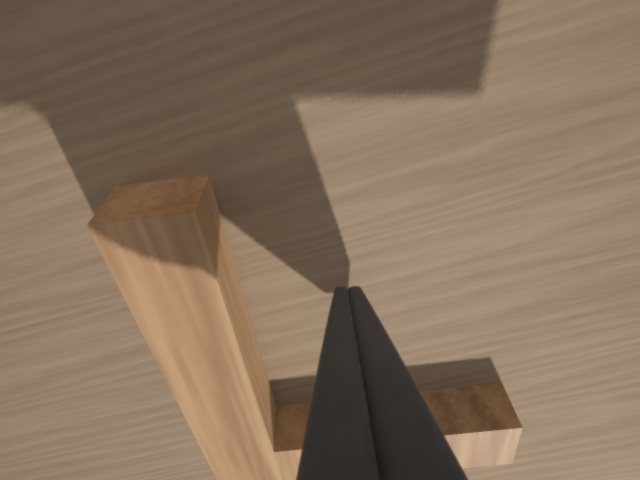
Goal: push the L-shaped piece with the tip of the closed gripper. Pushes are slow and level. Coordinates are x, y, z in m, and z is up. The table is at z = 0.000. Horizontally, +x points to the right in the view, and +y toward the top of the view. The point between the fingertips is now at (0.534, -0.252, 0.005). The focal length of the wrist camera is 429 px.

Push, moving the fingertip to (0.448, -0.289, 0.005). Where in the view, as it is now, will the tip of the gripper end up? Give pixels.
(77, 393)

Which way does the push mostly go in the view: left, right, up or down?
left

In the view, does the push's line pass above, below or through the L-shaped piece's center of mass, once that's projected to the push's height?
Above it

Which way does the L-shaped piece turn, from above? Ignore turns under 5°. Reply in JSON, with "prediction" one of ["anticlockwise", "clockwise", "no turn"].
{"prediction": "anticlockwise"}
